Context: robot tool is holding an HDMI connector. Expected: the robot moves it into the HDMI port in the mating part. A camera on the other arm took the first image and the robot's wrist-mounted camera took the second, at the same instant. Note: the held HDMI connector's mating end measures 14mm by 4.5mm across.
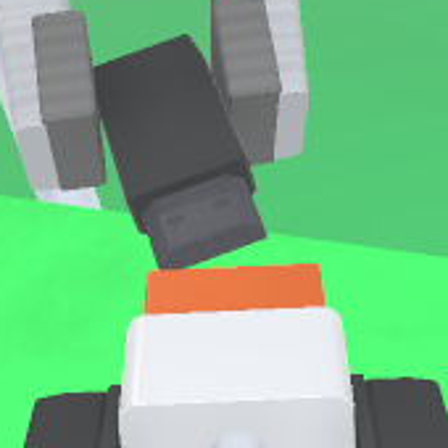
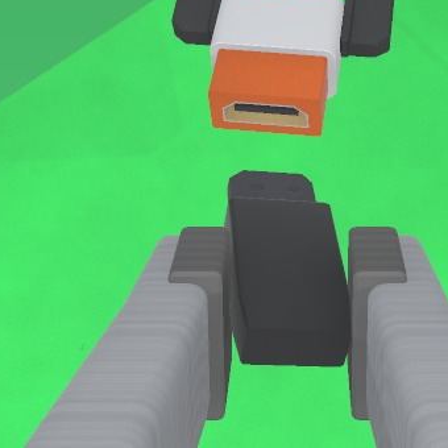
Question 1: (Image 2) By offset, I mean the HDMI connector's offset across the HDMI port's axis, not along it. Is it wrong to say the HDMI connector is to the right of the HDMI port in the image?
No
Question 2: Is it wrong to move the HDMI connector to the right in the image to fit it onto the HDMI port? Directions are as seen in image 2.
Yes
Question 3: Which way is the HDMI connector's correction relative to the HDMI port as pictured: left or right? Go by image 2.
Left
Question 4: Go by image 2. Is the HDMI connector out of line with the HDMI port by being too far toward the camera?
No
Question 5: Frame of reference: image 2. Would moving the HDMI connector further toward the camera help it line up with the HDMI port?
Yes
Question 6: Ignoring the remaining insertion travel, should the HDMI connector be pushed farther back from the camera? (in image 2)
No.
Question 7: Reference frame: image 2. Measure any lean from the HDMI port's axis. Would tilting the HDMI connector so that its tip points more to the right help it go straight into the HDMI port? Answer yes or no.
yes
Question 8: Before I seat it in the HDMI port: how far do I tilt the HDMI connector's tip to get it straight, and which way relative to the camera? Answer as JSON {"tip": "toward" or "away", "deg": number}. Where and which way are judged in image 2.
{"tip": "toward", "deg": 16}
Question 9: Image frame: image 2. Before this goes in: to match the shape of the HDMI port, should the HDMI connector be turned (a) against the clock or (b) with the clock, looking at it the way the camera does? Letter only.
a
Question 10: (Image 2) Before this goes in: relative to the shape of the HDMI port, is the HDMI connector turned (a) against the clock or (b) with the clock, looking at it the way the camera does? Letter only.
b
